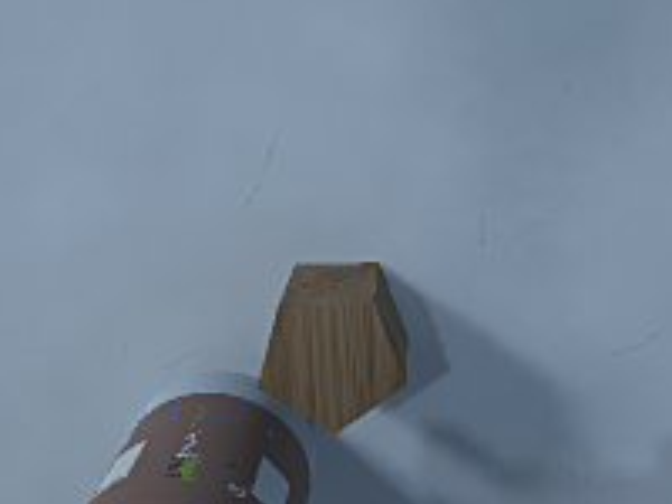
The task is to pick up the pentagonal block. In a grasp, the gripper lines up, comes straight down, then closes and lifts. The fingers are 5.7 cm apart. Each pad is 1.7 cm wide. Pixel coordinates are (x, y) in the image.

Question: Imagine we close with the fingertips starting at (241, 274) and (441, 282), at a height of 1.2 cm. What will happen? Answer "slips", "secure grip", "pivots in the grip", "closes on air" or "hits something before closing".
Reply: secure grip
